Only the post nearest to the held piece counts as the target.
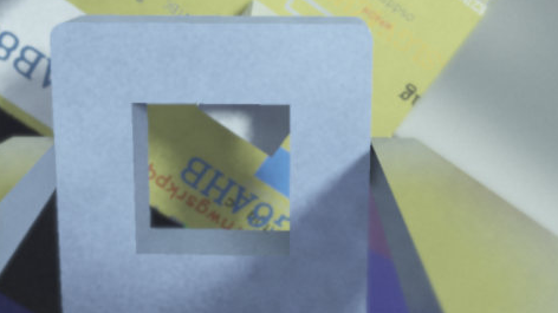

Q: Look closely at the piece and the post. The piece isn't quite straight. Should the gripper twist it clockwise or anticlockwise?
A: clockwise

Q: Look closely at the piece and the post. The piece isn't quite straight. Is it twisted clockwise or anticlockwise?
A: anticlockwise

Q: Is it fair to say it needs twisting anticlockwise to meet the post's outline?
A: No

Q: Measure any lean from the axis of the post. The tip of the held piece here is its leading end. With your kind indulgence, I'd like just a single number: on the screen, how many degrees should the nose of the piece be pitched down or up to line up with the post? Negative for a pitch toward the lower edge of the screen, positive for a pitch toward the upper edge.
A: +2°

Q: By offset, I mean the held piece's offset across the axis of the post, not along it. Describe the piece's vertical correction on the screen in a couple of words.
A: Move it up

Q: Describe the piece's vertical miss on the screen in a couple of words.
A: Too far down

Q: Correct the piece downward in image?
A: No

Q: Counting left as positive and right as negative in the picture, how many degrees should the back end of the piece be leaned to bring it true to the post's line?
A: -3°

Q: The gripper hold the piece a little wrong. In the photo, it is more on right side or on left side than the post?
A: Left side

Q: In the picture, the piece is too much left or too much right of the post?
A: Too much left
